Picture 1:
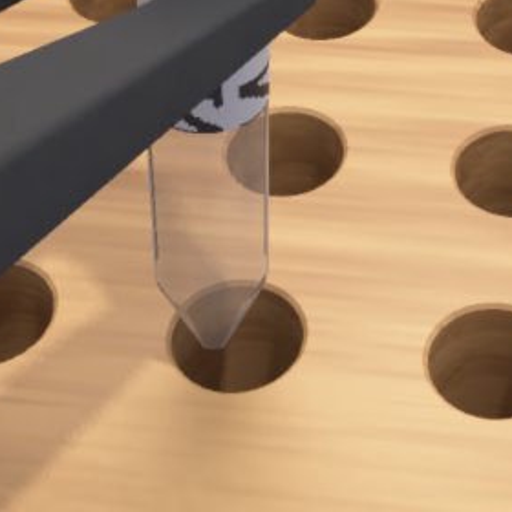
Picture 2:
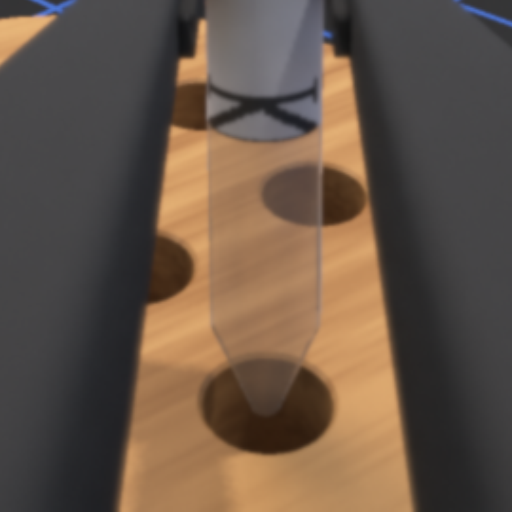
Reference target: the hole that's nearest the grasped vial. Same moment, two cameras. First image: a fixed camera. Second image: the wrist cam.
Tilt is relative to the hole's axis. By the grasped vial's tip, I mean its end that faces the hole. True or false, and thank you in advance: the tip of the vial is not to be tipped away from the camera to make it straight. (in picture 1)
False

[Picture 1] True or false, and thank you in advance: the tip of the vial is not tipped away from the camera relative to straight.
True

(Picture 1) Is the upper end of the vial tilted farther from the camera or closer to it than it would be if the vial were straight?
farther

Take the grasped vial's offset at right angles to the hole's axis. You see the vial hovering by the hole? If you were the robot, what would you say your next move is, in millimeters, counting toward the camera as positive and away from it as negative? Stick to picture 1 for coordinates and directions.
-1.9 mm

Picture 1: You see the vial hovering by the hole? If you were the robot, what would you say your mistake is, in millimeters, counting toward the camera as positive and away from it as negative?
+1.9 mm

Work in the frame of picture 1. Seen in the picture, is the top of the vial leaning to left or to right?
right

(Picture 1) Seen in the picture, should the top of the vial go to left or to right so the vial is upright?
left

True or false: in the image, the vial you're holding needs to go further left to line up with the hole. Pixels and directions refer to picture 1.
False

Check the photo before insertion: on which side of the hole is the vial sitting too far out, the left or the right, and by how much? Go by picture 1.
The left, 3.3 mm
